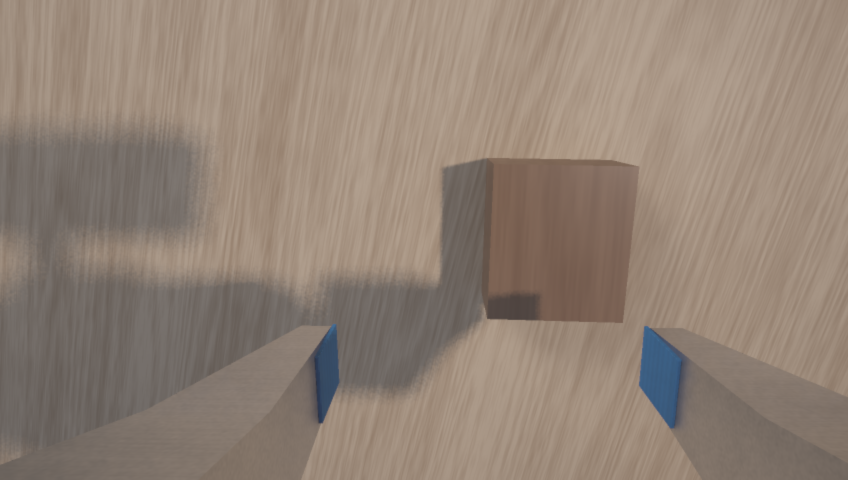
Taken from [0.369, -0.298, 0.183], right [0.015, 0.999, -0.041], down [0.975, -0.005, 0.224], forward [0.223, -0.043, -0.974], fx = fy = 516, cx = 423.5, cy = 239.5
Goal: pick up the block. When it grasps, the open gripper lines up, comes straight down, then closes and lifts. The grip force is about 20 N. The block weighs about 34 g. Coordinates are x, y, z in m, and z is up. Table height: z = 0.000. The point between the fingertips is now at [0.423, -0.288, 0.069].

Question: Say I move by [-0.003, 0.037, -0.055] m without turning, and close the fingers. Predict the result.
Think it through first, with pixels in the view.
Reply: Open fingertips: [478, 275] and [693, 275]
Their height above the table: 0.014 m
Way in: clear.
The fingers overlap it by 0.013 m from their tips.
Width at the pads: 0.044 m
Once gripped, the pads press on it head-on.
Weight: about 34 g
Center of mass: [551, 236], 0.013 m horizontally from the middle of where it's gripped
The pads can hold that.
Answer: It's held firmly, and lifts cleanly.

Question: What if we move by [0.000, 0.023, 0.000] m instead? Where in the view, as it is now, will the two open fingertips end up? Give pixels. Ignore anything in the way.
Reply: [434, 353] and [742, 356]

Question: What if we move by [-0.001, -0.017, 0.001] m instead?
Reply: [267, 351] and [571, 353]

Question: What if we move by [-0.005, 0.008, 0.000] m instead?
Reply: [372, 333] and [679, 335]

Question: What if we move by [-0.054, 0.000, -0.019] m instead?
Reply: [340, 122] and [629, 119]
